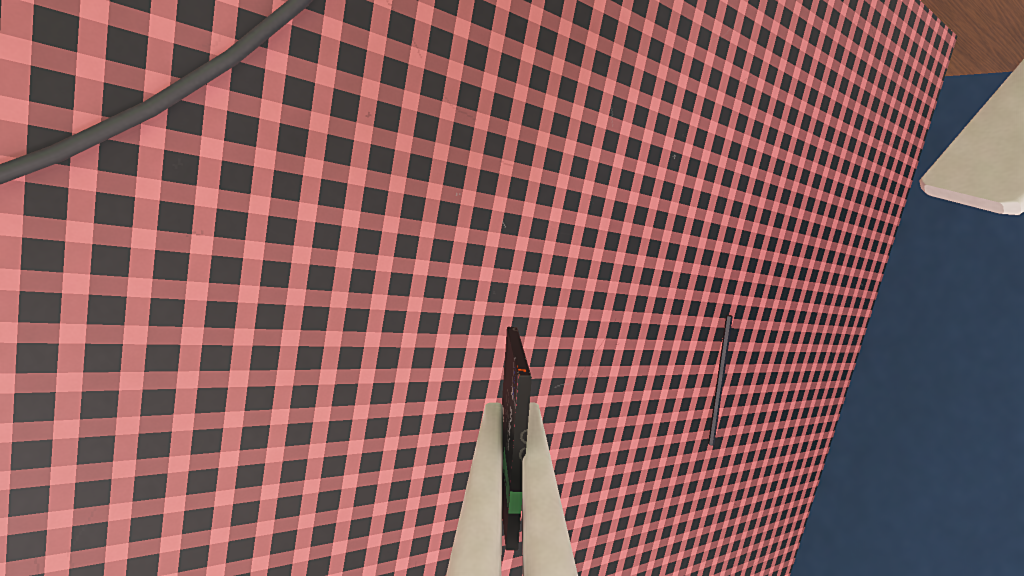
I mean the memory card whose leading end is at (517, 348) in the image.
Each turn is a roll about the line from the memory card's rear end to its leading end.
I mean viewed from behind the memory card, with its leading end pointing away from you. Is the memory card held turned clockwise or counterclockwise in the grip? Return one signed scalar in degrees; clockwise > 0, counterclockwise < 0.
4.8

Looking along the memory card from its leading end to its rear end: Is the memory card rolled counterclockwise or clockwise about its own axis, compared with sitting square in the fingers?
counterclockwise

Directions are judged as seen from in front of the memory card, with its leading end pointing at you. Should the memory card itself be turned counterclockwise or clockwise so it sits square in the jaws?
clockwise

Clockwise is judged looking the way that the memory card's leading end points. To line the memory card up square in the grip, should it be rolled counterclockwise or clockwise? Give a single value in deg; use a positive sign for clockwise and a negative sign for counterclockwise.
-4.8
